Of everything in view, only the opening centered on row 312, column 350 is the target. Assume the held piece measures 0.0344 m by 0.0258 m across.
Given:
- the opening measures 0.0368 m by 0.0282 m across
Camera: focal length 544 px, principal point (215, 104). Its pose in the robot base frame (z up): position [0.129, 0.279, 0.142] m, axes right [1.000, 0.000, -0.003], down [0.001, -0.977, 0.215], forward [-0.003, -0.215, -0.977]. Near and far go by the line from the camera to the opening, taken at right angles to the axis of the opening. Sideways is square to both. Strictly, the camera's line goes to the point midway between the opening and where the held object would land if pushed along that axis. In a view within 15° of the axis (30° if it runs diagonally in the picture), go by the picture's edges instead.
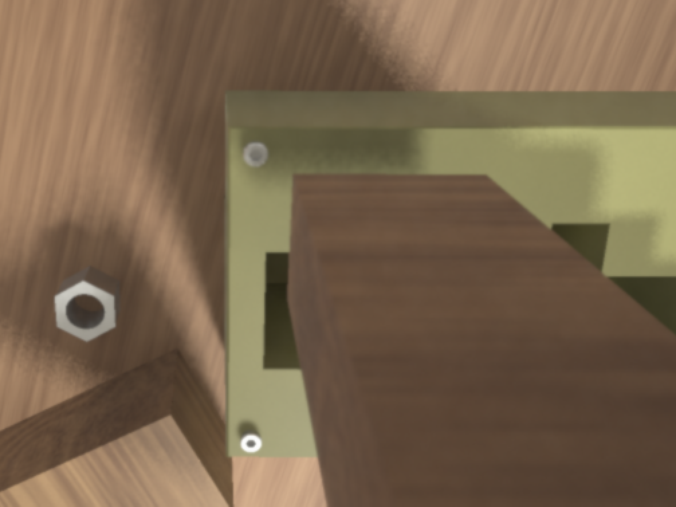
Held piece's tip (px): (383, 238)
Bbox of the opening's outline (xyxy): [262, 252, 441, 370]
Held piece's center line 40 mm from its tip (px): (483, 418)
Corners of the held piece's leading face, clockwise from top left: (292, 173), (486, 174), (467, 299), (287, 298)
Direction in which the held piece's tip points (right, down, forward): [0.01, -0.27, 0.96]
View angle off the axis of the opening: 35.4 deg
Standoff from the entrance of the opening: 11.6 mm
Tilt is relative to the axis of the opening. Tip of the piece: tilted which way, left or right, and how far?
2.0° to the right
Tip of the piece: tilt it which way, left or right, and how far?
2.0° to the left
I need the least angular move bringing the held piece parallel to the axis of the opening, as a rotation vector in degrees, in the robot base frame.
[-4, 0, 0]
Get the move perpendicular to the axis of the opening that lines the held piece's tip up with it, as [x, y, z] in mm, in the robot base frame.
[-2.2, -22.9, 0.0]
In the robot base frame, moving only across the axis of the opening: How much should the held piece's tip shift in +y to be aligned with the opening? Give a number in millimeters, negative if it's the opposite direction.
-22.9
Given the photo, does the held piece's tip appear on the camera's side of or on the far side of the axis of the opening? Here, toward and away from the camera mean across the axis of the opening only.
Camera's side
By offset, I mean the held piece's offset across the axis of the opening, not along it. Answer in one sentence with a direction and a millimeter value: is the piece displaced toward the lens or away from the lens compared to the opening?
It is displaced 19.4 mm toward the lens.
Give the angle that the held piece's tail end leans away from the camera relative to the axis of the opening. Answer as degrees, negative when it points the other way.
3.0
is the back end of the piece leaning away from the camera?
yes
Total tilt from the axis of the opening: 3.6 deg
